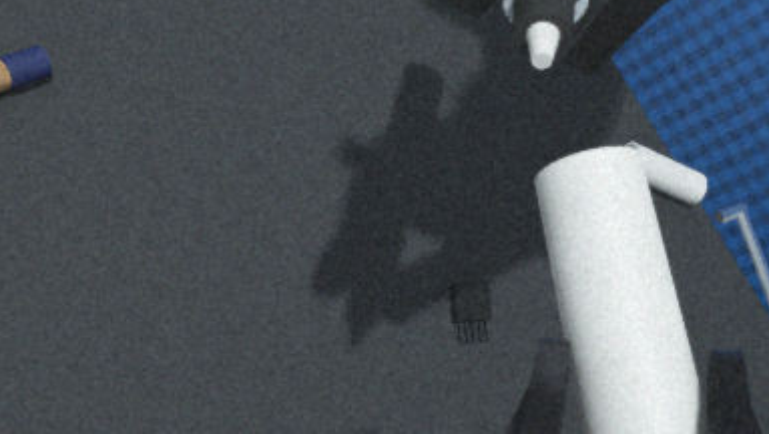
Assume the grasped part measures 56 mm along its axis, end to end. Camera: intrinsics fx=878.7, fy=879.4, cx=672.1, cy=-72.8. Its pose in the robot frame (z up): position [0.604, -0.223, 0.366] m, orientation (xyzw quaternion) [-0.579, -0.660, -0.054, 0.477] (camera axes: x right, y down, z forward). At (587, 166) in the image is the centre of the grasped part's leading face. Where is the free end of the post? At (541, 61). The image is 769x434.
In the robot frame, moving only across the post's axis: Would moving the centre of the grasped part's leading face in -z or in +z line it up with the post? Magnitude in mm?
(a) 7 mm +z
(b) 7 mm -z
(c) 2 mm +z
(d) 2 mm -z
b
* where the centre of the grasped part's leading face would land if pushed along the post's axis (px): (585, 53)

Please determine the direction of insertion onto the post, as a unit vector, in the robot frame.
[-0.91, 0.30, -0.29]

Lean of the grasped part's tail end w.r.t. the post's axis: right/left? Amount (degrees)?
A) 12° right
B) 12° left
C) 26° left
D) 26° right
A

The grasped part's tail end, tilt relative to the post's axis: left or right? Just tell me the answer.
right

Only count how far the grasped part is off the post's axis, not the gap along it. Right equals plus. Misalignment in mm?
9 mm

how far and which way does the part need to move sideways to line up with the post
9 mm left

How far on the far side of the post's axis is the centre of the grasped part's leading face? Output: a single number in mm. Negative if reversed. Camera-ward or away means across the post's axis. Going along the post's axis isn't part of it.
-2

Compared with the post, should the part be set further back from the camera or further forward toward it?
Further back

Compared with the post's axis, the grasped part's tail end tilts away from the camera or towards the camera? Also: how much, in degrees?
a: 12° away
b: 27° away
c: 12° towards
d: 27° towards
b
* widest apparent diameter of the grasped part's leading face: 108 px
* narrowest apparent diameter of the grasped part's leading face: 31 px
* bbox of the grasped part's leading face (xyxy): [534, 145, 639, 186]
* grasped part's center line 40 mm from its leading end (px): (643, 416)

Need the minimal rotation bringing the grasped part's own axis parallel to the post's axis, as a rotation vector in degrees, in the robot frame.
[3, -14, -26]

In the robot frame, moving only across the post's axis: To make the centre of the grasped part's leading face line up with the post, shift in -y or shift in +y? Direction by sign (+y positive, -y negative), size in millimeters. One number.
-6
